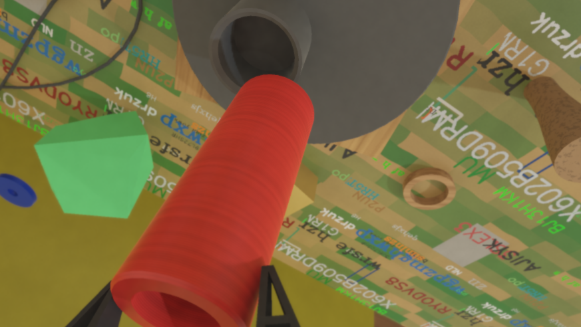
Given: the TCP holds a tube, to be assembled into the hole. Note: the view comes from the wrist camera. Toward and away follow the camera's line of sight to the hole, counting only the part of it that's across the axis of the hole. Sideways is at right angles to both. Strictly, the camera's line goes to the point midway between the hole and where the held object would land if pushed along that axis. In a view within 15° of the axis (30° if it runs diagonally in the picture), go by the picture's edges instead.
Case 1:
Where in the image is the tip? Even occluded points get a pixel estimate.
(274,112)
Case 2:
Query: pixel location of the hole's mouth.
(254,58)
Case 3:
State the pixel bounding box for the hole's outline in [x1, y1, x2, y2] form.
[216, 17, 293, 94]
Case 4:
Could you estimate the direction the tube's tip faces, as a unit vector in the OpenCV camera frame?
[0.24, -0.64, 0.73]
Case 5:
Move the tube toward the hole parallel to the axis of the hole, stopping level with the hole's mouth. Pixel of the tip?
(281,94)
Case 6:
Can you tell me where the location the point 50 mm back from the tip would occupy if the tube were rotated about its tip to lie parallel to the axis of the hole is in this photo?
(239,196)
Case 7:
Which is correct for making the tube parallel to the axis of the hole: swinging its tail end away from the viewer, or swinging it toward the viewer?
toward
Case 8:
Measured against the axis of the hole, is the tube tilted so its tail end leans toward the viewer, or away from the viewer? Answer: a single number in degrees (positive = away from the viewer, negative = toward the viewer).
+1.8
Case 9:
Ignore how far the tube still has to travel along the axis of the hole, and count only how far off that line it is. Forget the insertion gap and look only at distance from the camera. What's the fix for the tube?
Move it toward the camera.
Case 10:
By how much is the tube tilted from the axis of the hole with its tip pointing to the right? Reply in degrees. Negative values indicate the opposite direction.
+1.6
